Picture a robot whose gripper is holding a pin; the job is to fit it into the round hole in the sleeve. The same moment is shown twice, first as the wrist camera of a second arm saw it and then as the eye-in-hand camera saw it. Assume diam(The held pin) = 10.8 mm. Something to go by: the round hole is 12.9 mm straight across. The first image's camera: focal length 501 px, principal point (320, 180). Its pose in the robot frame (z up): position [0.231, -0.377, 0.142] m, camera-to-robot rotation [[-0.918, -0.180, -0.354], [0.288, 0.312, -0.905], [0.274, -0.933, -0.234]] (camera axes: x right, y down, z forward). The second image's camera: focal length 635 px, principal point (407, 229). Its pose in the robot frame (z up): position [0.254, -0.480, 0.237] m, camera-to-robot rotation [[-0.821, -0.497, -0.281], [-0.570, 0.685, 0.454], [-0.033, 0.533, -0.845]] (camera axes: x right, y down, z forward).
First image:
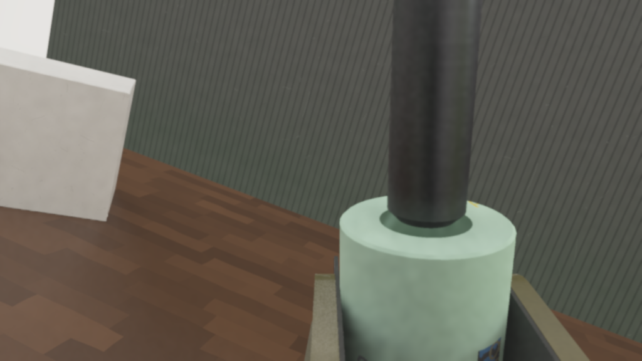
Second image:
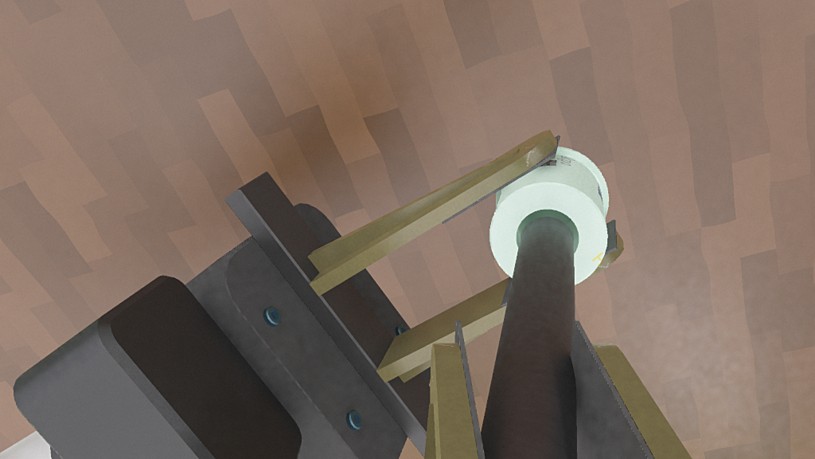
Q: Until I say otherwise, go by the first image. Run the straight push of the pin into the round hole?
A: Yes. It's lined up and straight, so slide it straight in.
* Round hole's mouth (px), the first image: (425, 220)
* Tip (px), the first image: (425, 217)
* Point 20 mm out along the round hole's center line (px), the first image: (432, 75)
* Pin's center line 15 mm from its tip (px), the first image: (431, 111)
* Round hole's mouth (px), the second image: (547, 238)
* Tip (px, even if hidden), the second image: (547, 239)
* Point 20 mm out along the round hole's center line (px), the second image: (543, 277)
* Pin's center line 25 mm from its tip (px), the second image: (542, 290)
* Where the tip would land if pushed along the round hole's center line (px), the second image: (547, 238)
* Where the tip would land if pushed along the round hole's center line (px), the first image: (425, 220)
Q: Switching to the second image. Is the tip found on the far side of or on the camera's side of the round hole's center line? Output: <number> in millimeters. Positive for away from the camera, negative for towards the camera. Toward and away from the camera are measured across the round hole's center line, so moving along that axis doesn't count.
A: 0.0
